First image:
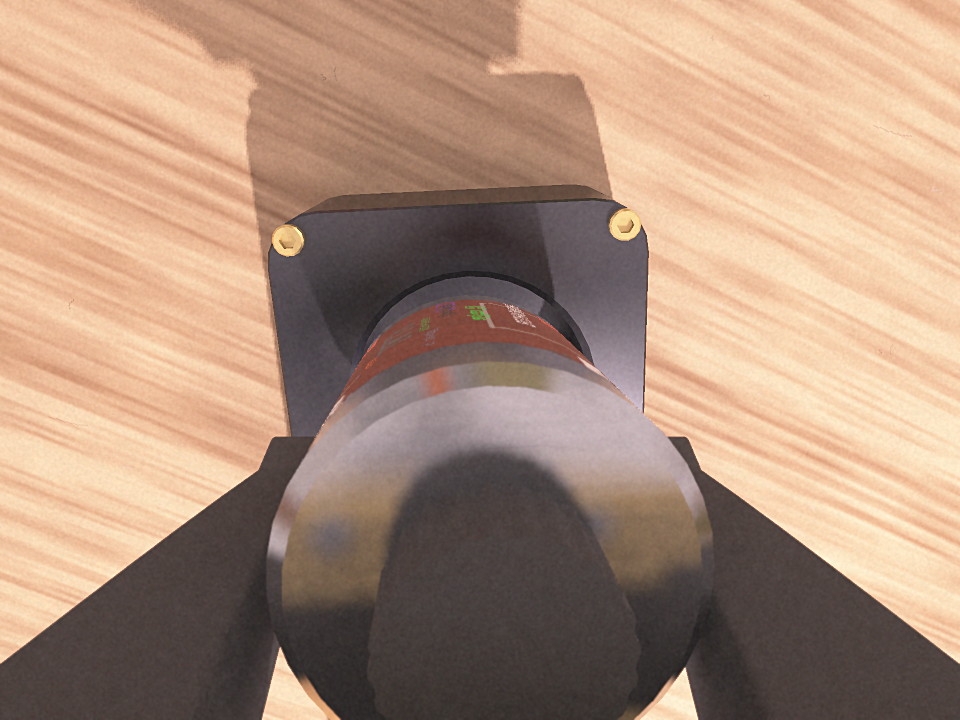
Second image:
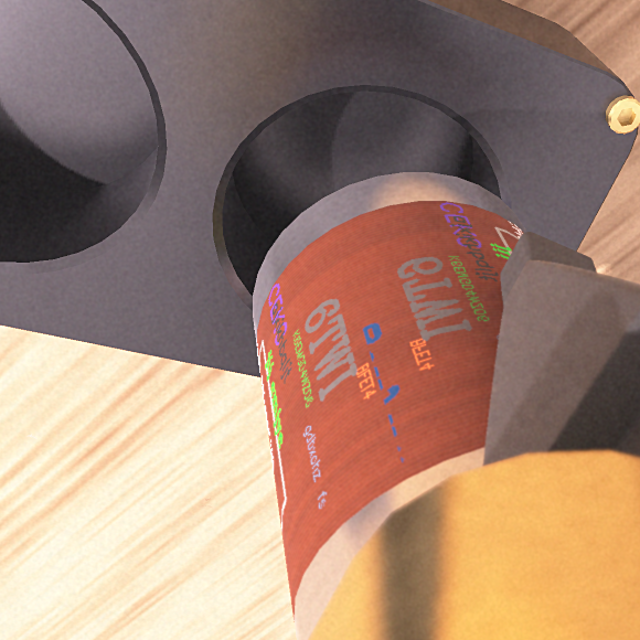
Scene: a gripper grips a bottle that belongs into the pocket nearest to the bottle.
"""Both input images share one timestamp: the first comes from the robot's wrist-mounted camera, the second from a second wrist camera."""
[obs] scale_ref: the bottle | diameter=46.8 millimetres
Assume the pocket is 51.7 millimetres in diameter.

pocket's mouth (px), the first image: (473, 392)
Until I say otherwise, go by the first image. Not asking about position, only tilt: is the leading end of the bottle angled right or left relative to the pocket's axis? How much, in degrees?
2.2° left
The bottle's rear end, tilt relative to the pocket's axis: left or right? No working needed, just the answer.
right
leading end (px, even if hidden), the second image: (396, 292)
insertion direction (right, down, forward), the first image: [-0.01, -0.32, 0.95]
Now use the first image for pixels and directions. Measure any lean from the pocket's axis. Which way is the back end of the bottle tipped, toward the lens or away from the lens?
Toward the lens
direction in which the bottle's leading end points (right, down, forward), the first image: [-0.05, -0.19, 0.98]
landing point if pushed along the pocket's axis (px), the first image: (470, 378)
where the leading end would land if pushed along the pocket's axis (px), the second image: (384, 234)
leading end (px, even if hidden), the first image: (470, 414)
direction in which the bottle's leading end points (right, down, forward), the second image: [-0.27, -0.62, 0.73]
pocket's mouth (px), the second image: (367, 232)
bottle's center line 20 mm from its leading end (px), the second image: (426, 373)
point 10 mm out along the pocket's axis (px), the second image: (371, 259)
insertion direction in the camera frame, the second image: [-0.17, -0.56, 0.81]
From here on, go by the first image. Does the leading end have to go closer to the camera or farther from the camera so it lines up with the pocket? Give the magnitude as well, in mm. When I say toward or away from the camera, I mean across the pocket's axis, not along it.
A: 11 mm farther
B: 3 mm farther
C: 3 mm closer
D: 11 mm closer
B
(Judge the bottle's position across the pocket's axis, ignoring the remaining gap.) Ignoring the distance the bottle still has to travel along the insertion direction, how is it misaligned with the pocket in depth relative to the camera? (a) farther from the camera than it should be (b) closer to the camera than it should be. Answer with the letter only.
b
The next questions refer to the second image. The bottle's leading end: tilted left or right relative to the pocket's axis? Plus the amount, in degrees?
5.2° left
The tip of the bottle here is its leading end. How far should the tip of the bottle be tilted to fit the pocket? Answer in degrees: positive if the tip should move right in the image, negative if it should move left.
+5.2°
